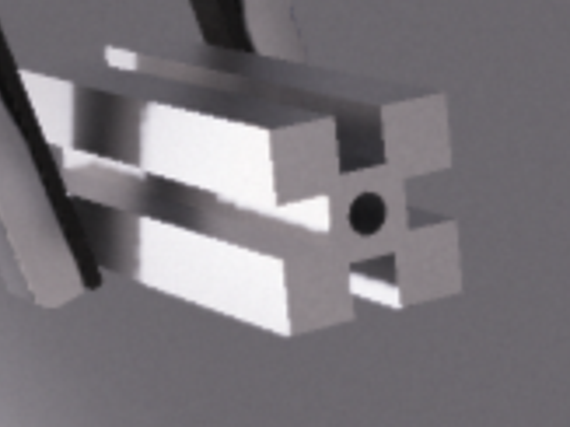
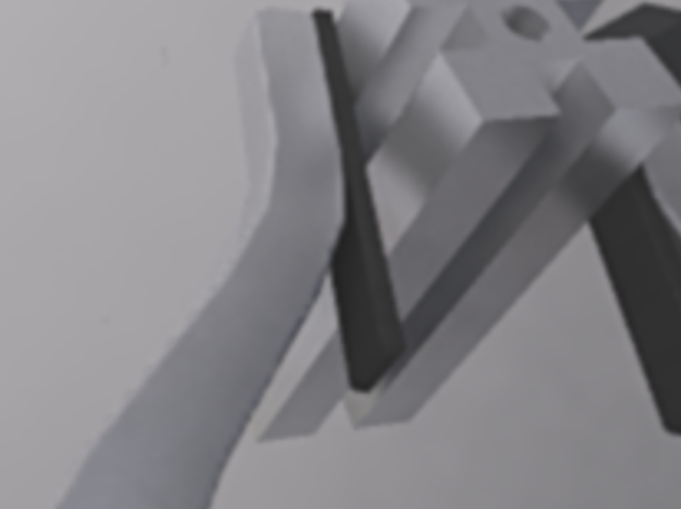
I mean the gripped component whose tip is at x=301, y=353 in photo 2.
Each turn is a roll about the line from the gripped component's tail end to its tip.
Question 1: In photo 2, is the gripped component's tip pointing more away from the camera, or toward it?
away
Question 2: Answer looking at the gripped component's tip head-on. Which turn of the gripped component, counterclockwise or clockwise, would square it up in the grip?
counterclockwise
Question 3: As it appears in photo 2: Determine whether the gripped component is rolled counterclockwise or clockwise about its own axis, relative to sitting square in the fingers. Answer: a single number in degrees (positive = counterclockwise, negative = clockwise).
15
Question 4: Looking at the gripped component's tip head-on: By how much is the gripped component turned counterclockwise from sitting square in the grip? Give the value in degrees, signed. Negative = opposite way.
-15
